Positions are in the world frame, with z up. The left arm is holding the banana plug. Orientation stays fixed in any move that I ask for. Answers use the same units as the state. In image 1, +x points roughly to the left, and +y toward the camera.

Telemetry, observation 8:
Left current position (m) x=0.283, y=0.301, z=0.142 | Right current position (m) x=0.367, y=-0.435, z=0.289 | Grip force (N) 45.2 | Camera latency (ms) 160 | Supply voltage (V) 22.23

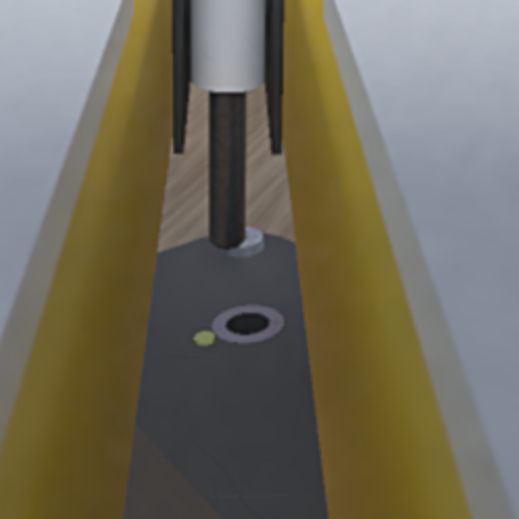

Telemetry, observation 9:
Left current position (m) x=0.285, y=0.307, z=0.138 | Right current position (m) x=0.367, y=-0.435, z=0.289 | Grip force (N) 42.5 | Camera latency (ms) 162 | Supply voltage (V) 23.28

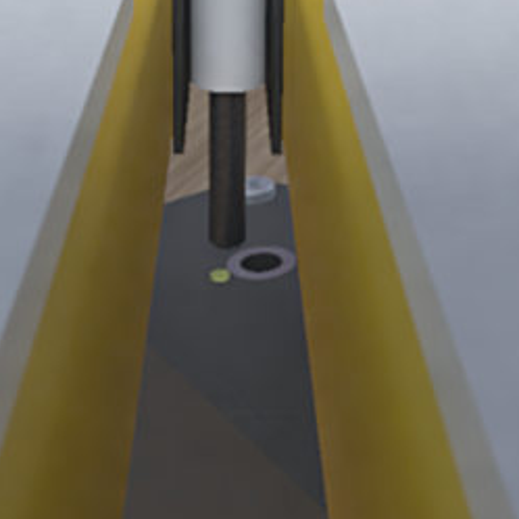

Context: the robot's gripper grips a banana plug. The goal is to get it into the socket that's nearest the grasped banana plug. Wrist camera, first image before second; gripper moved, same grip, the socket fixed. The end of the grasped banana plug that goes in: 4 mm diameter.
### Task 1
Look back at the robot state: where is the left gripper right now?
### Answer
x=0.285, y=0.307, z=0.138
